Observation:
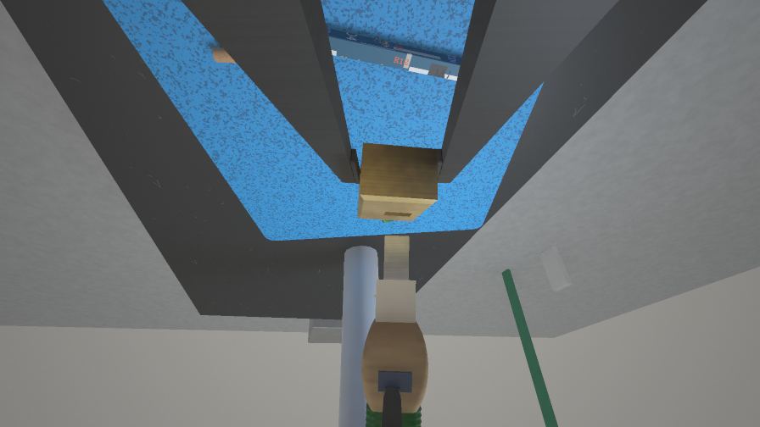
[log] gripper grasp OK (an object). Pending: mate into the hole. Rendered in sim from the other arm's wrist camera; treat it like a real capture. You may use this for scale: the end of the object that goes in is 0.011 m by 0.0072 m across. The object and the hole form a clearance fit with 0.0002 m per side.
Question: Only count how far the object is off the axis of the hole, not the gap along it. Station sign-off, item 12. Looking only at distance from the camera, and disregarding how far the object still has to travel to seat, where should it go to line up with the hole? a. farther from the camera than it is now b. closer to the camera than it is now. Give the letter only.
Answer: b
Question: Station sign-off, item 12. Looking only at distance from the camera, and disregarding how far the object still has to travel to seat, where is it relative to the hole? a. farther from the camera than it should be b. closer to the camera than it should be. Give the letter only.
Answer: a
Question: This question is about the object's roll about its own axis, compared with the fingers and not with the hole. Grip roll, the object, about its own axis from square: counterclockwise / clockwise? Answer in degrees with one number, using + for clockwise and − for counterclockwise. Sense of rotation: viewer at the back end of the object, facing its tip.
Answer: 0.0
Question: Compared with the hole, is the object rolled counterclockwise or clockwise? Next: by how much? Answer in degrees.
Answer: Counterclockwise, 7.0°
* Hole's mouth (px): (397, 214)
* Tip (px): (396, 236)
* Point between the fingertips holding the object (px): (391, 375)
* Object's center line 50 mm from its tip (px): (394, 352)
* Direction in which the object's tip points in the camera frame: [0.03, -0.98, 0.20]
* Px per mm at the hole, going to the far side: 0.5
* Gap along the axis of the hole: 8.2 mm
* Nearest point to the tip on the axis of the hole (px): (397, 233)
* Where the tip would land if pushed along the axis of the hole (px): (397, 219)
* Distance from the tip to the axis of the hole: 11.9 mm
